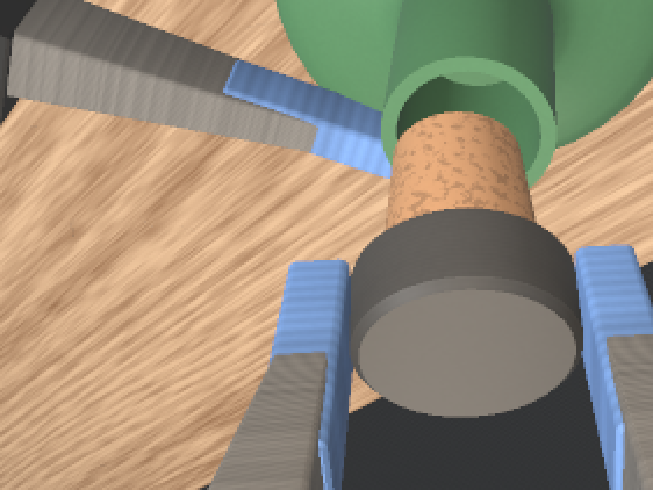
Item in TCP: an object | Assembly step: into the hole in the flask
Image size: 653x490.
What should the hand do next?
Swing the object's back end 5° left and 12° toward the camera, pivoting on its tip. Move the object 1.3 mm right and 1.8 mm away from the camera. Then slide it straight in.
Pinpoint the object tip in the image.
(457,159)
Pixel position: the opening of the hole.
(468,136)
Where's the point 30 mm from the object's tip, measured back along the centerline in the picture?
(467,350)
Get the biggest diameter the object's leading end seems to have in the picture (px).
127 px
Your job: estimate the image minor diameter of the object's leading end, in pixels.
91 px
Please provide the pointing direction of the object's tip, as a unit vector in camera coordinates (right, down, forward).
[-0.07, -0.80, 0.59]
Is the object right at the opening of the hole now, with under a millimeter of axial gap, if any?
no
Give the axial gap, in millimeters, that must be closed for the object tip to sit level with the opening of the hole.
8.6 mm
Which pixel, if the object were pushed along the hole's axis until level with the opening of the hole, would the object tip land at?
(460,123)
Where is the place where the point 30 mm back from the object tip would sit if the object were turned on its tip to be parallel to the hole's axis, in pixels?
(444,312)
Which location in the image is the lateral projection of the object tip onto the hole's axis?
(466,172)
